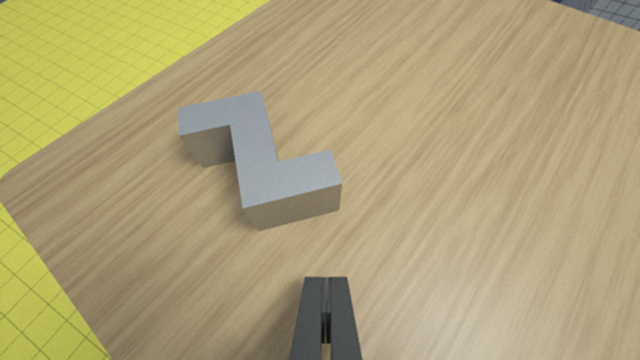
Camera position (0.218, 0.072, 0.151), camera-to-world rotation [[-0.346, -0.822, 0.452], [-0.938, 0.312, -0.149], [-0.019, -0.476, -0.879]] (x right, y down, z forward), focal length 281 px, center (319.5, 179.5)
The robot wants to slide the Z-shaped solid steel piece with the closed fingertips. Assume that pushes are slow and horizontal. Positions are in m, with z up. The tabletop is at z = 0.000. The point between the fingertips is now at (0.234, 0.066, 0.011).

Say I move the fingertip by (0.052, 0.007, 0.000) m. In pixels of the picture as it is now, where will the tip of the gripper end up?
(280, 201)

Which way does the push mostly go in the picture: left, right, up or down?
up

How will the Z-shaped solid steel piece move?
It slides along with almost no turn.

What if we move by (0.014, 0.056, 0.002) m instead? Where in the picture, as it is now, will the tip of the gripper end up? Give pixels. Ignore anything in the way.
(198, 306)

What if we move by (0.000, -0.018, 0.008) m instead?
(362, 274)
